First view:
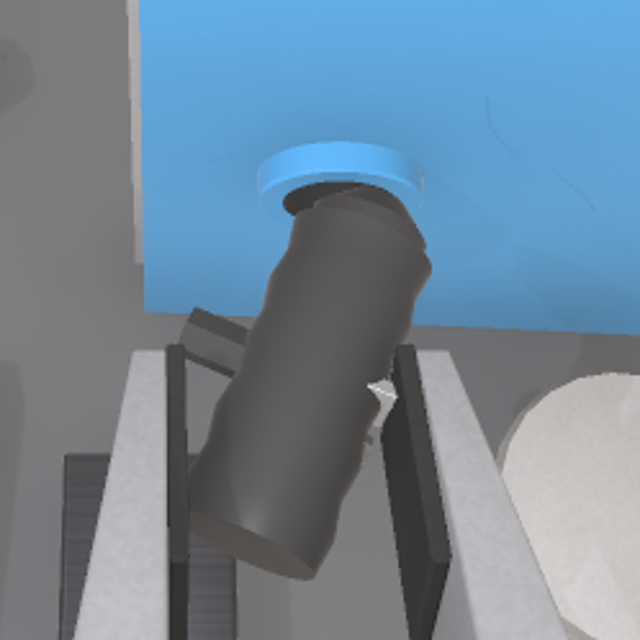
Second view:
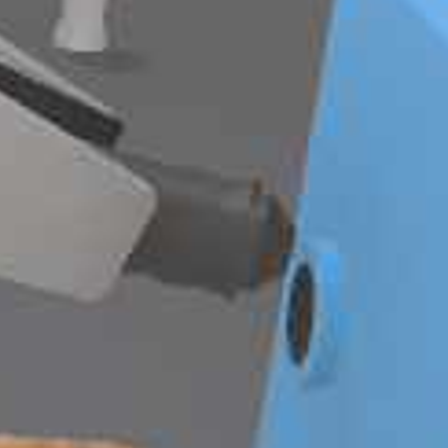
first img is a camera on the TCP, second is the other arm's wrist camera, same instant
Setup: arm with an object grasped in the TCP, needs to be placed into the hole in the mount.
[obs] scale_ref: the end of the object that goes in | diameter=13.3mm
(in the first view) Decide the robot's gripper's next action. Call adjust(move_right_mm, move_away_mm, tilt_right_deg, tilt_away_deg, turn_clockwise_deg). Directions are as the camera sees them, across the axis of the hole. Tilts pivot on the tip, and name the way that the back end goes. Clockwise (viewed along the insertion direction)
adjust(-4.7, 9.6, 21, 5, 0)
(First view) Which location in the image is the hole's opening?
(339,203)
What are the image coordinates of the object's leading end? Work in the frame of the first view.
(379,201)
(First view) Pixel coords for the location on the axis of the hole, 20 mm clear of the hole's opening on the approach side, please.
(342,366)
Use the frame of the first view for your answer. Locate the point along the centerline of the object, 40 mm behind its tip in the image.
(247,536)
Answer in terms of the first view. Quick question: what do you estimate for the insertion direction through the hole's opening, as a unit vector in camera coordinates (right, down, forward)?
[0.05, -0.87, 0.49]
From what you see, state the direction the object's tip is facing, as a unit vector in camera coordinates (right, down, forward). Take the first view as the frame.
[0.40, -0.78, 0.47]
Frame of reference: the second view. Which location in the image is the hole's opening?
(300,314)
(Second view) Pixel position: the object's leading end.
(290,251)
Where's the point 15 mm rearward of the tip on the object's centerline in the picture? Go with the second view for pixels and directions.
(178,225)
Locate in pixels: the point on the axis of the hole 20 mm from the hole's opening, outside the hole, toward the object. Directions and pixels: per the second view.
(151,305)
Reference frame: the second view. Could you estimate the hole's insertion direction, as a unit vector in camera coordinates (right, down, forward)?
[0.99, 0.05, 0.12]
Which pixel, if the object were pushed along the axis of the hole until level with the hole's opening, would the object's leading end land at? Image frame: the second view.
(318,252)
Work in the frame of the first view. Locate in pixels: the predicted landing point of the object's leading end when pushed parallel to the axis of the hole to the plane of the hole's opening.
(378,171)
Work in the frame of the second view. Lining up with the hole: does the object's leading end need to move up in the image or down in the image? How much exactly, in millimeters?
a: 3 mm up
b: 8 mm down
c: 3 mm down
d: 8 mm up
b
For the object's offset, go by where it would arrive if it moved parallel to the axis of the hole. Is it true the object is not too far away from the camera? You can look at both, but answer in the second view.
Yes
